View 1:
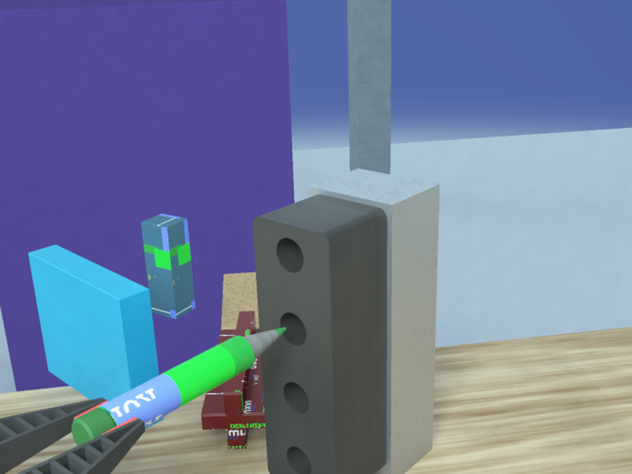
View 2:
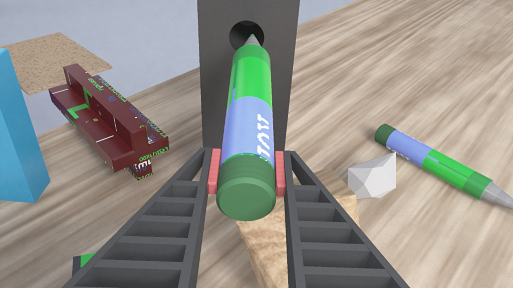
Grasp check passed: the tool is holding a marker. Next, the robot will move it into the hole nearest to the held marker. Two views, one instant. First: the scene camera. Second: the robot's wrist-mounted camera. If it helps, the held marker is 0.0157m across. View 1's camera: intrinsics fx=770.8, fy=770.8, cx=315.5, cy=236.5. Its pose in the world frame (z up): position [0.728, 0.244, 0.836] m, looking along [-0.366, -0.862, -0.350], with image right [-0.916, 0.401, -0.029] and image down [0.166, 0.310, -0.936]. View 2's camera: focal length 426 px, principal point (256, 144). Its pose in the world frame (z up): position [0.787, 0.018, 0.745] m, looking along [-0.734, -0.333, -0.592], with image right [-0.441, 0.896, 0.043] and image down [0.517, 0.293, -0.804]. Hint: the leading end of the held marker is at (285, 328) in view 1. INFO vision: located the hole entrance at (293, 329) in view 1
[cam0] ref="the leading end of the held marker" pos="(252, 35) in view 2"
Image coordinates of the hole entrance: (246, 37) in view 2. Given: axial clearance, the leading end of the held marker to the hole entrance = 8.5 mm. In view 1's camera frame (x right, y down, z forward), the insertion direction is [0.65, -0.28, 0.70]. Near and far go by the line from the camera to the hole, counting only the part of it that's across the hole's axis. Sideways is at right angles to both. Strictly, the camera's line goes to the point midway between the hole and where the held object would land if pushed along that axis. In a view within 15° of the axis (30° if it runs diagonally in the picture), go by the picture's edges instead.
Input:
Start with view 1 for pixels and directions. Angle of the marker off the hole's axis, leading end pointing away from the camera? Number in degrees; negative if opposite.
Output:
0.0

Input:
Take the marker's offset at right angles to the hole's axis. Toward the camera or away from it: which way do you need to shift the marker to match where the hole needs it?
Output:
Away

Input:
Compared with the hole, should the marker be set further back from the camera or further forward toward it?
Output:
Further back

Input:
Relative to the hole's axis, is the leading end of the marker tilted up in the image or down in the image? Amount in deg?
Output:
0.0 degrees
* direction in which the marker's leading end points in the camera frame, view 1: [0.65, -0.28, 0.70]
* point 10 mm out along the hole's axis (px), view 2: (246, 45)
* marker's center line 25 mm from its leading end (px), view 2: (251, 58)
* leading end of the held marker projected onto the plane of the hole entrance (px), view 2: (252, 28)
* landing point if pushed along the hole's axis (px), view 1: (296, 322)

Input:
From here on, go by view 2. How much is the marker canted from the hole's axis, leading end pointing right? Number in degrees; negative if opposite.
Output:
0.0

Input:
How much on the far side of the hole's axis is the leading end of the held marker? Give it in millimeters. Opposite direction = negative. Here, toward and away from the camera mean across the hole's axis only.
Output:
-4.7

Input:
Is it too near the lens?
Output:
Yes
